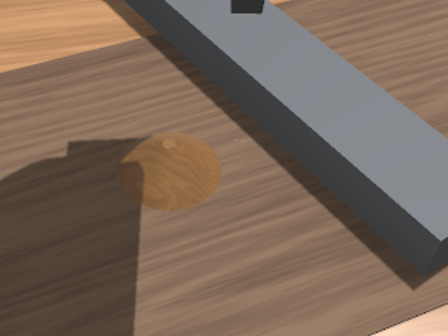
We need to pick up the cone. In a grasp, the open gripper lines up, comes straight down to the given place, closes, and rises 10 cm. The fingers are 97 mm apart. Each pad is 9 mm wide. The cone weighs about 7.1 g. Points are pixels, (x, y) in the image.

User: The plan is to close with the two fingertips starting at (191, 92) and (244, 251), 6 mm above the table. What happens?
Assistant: A finger catches its edge, and pushes it aside.
